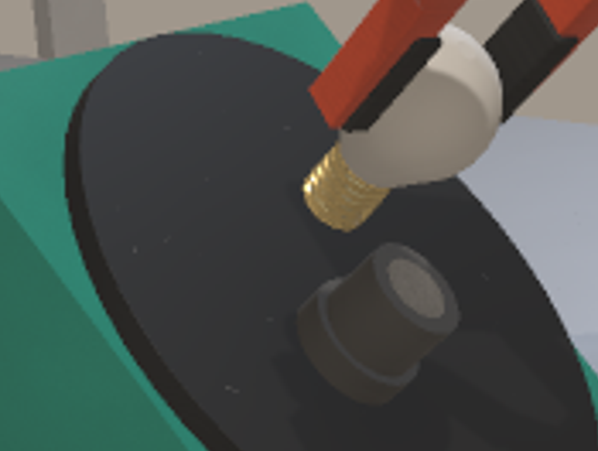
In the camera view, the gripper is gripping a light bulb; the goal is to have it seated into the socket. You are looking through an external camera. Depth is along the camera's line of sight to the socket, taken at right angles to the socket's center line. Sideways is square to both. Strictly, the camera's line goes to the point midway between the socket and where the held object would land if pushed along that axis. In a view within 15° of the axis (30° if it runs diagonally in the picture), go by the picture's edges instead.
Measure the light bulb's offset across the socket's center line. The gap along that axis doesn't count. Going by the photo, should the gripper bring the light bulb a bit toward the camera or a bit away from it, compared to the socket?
A bit away from the camera, 16.1 mm.

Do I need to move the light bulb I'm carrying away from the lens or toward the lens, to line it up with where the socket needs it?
I need to move it away from the lens.

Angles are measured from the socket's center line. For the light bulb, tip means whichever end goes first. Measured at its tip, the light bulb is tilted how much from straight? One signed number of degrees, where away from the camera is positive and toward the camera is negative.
+7.7°

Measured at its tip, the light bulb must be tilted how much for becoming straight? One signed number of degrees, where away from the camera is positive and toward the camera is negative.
-7.7°

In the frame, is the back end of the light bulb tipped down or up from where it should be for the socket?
up

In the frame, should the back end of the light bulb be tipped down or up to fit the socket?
down

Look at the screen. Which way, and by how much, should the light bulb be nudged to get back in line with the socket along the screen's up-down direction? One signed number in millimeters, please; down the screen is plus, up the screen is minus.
+23.5 mm

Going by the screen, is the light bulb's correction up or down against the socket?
The correction is down on the screen.

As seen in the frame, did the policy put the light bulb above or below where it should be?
Above
